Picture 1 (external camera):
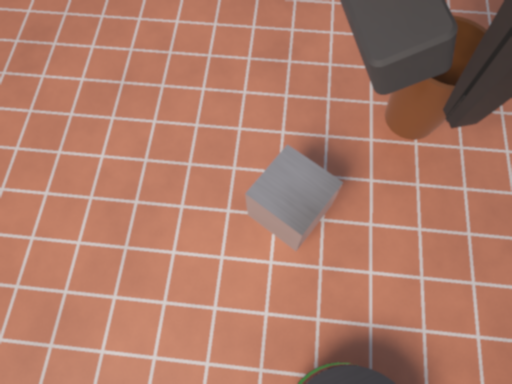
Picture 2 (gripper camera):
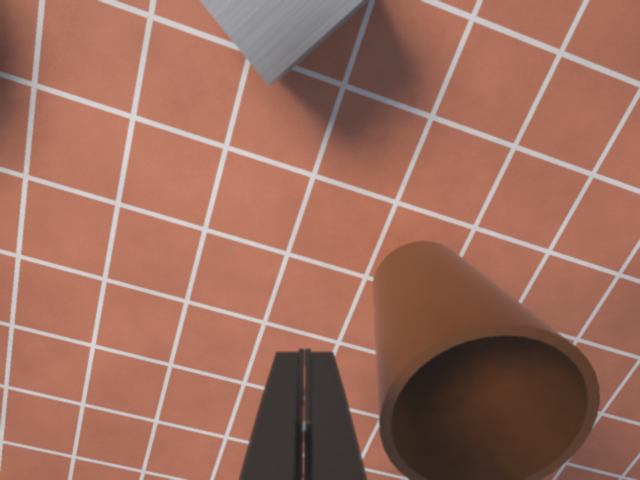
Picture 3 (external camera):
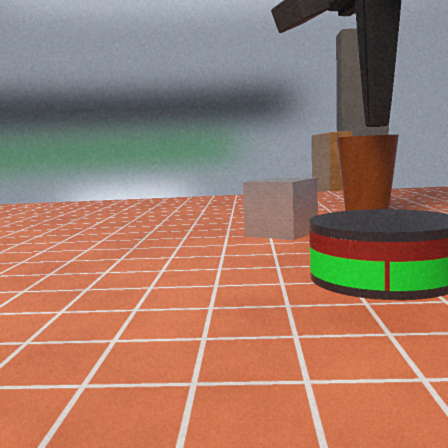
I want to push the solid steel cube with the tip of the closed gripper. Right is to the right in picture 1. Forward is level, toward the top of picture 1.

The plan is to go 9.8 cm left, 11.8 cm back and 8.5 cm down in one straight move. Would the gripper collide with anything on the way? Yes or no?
No
